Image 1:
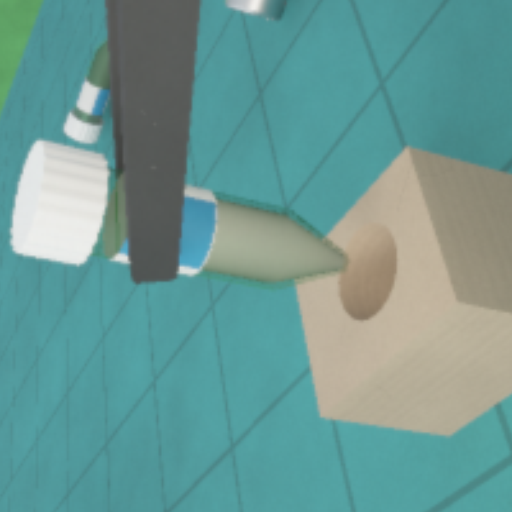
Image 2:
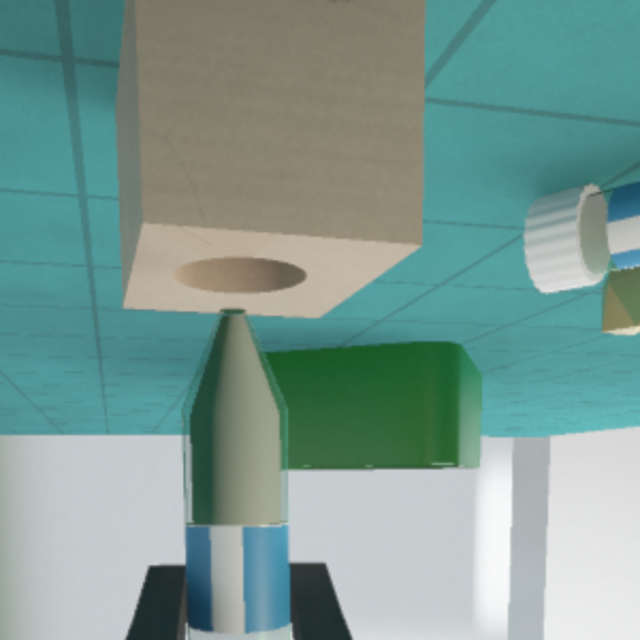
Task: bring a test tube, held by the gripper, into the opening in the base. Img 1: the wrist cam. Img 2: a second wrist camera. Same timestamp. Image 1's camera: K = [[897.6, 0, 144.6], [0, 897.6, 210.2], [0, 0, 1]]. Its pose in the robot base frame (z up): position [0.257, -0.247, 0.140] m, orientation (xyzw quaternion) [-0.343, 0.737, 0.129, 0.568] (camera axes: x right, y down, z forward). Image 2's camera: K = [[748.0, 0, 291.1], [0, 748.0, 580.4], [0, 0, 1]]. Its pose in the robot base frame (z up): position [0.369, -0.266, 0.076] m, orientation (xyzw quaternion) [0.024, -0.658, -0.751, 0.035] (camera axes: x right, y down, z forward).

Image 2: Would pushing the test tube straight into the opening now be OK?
Yes. It's lined up and straight, so slide it straight in.
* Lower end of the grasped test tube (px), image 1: (343,262)
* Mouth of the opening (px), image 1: (366,271)
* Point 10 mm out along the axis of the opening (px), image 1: (318,261)
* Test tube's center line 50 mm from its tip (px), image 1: (80,207)
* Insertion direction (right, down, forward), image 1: [0.93, 0.20, 0.32]
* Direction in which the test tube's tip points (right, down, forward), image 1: [0.93, 0.20, 0.32]
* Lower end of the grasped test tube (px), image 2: (232,311)
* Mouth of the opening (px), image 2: (240,276)
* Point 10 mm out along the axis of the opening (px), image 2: (241,352)
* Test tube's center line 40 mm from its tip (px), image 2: (238,599)
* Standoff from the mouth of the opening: 4.5 mm
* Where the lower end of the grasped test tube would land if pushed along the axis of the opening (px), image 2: (232,277)
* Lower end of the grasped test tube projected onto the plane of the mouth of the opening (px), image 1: (364,267)
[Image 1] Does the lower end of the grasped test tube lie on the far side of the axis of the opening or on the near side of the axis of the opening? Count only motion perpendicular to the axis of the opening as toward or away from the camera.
Far side
